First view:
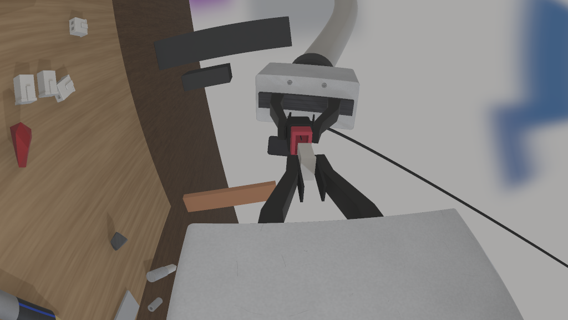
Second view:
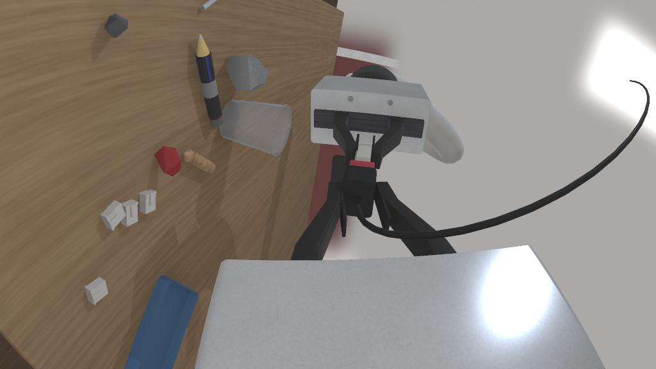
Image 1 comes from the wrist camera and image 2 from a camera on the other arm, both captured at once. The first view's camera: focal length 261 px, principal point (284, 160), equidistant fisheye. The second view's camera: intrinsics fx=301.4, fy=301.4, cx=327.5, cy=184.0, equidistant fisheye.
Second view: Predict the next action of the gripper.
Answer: It's lined up and straight, so guide it straight in.

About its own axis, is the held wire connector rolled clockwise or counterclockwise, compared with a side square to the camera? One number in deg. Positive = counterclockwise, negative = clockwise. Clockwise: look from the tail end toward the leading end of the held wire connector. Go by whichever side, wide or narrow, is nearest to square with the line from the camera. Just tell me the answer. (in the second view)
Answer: -3.1
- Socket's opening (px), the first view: (301, 145)
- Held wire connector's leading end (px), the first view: (303, 152)
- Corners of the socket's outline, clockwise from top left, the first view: (295, 135), (308, 135), (307, 154), (294, 154)
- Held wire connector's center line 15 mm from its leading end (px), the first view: (306, 165)
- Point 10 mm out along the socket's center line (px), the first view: (303, 152)
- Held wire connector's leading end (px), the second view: (362, 168)
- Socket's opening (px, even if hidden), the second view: (361, 176)
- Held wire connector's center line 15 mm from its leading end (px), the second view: (364, 157)
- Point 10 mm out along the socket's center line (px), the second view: (362, 168)
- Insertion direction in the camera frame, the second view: [-0.17, 0.52, -0.83]
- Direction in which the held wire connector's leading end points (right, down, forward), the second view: [-0.17, 0.52, -0.83]
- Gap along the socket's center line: 10.1 mm
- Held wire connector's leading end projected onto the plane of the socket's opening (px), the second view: (361, 176)
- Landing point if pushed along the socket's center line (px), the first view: (301, 145)
